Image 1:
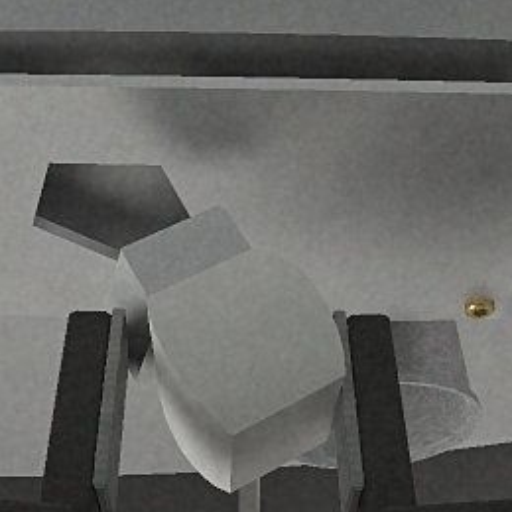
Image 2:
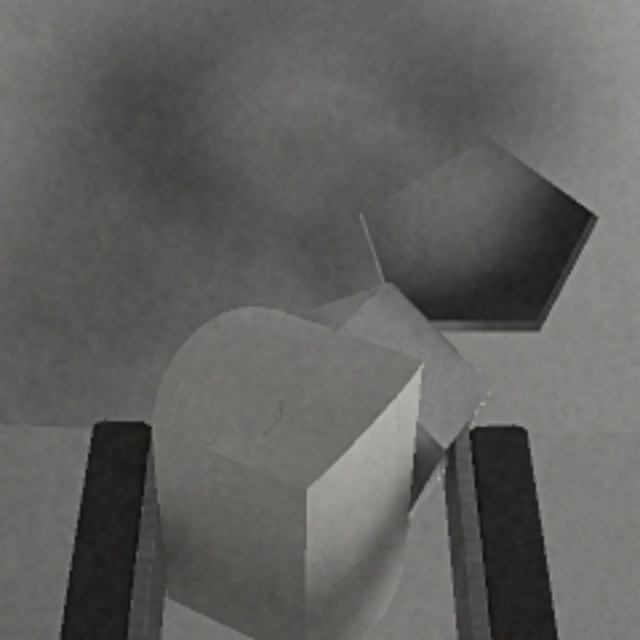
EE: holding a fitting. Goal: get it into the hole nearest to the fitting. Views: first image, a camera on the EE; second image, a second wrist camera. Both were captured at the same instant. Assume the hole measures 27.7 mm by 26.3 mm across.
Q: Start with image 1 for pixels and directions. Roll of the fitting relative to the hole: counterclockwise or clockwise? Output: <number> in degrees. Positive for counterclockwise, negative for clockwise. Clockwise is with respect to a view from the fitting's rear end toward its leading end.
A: 0
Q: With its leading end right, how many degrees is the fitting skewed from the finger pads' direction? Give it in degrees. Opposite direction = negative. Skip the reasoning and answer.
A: -30
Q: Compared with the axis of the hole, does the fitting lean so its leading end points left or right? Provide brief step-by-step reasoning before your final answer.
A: Leading end at (173, 265)
30 mm back along its center line: (282, 436)
If it were straight, that would be at (163, 461)
The difference has a component of 118.1 px right
At about 7.85 px/mm, that's 118.1 / 7.85 = 15.0 mm
Its rear end leans asin(15.0 / 30) = 30° that way, so its leading end points left
Final answer: left
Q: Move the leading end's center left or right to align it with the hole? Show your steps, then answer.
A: Leading end at (173, 265), hole at (111, 211)
Gap along the axis ≈ 15.0 mm
Pushed straight in, it lands at (177, 184)
Its miss has a component of 63.7 px right
Scale that way ≈ 6.35 px/mm
Offset = 63.7 / 6.35 = 10.0 mm
Final answer: left
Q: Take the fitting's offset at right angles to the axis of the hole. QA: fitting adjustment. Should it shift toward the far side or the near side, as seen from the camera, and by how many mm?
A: Far side, 8.4 mm
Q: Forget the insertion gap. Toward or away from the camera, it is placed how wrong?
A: Too much toward the camera
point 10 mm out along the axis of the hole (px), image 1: (105, 262)
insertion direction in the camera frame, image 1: [-0.02, -0.73, 0.69]
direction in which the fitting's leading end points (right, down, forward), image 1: [-0.52, -0.65, 0.55]
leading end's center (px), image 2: (386, 379)
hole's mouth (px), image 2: (477, 249)
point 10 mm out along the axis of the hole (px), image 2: (488, 298)
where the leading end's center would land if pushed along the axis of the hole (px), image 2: (380, 300)
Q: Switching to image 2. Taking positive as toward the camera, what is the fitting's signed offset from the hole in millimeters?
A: -5.1 mm
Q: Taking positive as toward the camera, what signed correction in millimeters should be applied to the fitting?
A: +5.1 mm
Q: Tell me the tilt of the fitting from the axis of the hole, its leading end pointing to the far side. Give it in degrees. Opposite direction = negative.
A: 7
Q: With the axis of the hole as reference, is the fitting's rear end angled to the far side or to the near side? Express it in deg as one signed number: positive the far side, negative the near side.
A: -7
